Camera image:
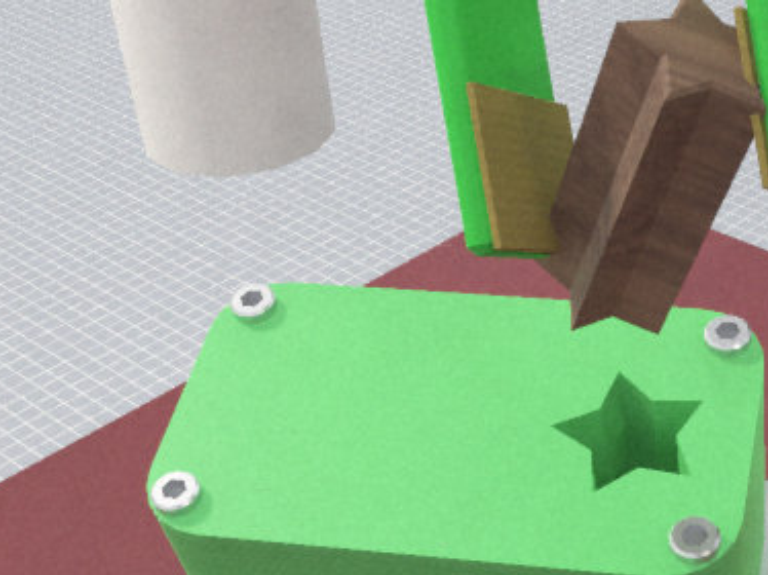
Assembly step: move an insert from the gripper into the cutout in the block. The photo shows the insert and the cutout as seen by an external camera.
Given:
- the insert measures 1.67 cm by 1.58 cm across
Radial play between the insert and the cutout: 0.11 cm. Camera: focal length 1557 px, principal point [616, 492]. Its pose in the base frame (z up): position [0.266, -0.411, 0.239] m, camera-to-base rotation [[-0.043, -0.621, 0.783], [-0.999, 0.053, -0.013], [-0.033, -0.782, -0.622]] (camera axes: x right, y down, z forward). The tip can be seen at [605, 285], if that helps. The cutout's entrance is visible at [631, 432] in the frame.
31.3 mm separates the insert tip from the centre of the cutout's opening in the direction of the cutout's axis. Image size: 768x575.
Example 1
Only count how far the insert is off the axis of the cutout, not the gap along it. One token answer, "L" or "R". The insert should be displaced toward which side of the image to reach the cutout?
R
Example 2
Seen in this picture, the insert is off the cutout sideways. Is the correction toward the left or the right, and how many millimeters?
Toward the right, 1.1 mm
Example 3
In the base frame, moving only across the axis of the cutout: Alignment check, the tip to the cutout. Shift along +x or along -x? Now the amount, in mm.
+x, 3.3 mm
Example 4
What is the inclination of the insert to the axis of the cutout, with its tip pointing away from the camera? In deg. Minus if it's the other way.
7
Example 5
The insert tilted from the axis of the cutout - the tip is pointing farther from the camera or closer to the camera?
farther
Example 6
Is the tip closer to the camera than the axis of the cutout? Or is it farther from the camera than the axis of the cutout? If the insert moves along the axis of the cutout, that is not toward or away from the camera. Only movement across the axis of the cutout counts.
closer
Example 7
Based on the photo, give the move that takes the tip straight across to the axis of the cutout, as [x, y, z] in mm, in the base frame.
[3.3, -1.0, 0.9]
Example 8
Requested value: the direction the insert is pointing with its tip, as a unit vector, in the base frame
[0.35, 0.28, -0.90]
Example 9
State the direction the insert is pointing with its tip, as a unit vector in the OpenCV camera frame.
[-0.26, 0.50, 0.83]
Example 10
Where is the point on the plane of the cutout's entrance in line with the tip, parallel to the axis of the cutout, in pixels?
[625, 453]
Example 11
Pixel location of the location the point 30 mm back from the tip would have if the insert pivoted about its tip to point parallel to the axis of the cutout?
[580, 74]
